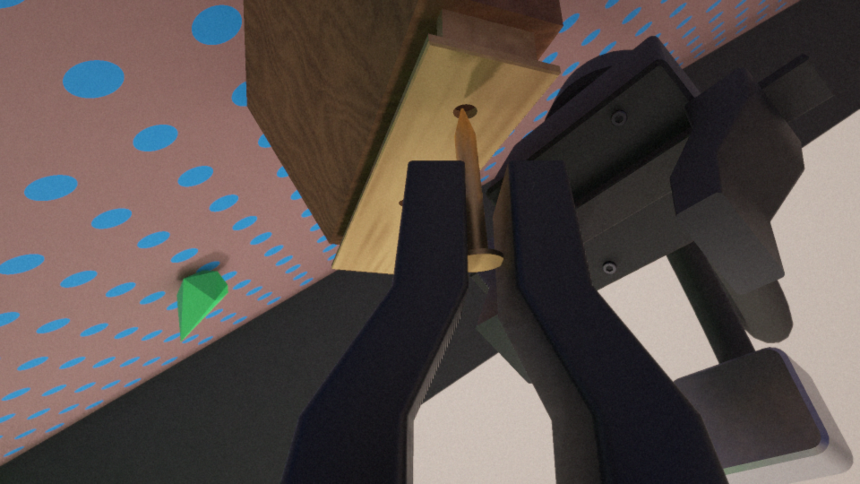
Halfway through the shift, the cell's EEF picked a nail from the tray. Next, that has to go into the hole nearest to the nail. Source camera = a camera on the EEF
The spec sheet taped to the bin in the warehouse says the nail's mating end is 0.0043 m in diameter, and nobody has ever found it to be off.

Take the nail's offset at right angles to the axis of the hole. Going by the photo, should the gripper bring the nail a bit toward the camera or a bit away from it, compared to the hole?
A bit away from the camera, 3 mm.

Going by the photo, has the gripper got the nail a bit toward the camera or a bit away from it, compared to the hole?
A bit toward the camera, 3 mm.

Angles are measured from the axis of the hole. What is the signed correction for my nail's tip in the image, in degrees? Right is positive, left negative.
2°

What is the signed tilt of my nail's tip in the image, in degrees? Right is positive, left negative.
-2°

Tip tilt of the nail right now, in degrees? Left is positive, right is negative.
+2°
